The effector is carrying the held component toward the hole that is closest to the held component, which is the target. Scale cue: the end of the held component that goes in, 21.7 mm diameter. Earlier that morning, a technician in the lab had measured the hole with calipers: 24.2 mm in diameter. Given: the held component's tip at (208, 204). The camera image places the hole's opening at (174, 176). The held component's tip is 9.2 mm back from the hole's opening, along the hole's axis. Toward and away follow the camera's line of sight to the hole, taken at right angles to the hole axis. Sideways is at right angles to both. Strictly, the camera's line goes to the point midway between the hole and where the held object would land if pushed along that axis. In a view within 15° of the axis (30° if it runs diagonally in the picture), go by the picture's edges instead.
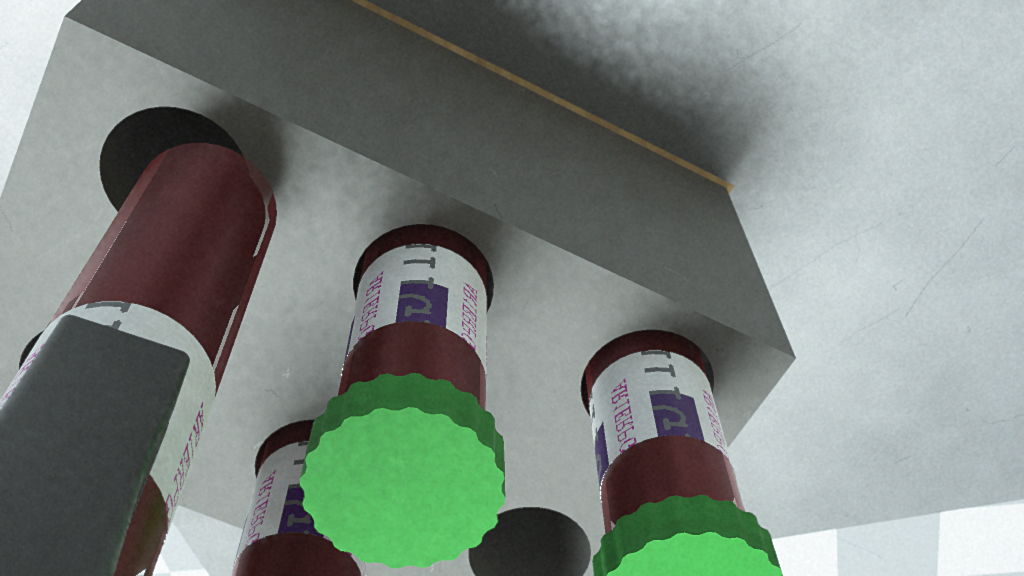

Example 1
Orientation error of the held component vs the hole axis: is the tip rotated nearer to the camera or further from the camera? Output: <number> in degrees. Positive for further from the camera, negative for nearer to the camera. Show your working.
If it were straight, the held component would be seen about 28° from end-on
It's seen about 28° from end-on
Its rear end leans 28 - 28 = 0°
So: 0
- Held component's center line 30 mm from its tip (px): (162, 300)
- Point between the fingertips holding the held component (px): (78, 494)
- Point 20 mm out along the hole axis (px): (143, 231)
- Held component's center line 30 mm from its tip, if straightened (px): (162, 300)
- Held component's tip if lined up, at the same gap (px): (161, 200)
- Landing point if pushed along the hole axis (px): (219, 180)
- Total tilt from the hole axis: 0°
